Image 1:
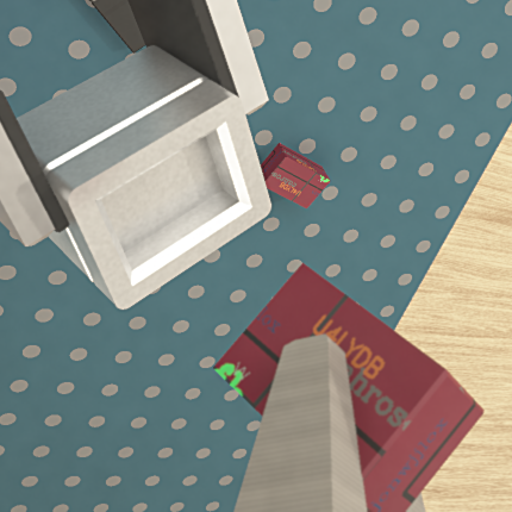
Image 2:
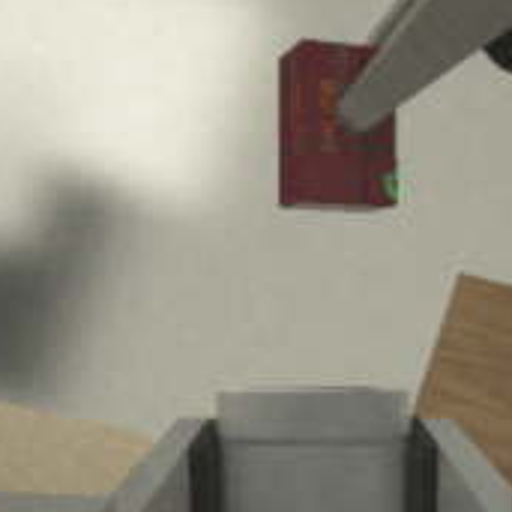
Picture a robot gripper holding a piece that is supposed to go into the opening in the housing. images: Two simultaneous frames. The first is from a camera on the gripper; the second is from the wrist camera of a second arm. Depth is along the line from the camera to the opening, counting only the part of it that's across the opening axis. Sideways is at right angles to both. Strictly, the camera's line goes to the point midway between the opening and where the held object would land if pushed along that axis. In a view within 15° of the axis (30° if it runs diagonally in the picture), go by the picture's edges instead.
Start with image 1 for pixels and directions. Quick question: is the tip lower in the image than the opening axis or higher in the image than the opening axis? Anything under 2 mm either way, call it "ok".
lower
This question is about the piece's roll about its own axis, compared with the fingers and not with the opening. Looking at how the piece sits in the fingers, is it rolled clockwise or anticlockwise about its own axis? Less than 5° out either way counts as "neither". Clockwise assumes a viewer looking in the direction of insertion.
neither
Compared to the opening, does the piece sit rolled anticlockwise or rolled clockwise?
anticlockwise
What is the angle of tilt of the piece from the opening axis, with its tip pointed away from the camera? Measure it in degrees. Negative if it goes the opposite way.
3
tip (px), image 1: (279, 333)
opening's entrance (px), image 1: (178, 204)
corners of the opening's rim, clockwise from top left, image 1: (104, 202), (221, 132), (244, 205), (136, 275)
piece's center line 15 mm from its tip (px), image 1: (353, 396)
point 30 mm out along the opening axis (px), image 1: (304, 305)
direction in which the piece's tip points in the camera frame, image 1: [-0.61, -0.38, 0.69]
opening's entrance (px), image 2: (313, 388)
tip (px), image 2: (337, 207)
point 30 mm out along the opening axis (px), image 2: (312, 201)
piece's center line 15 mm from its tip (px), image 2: (337, 117)
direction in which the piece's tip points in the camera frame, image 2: [-0.01, 1.00, 0.03]
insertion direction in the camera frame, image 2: [0.00, 1.00, -0.03]
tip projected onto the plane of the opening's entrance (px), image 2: (338, 387)
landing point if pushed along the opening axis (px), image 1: (160, 230)
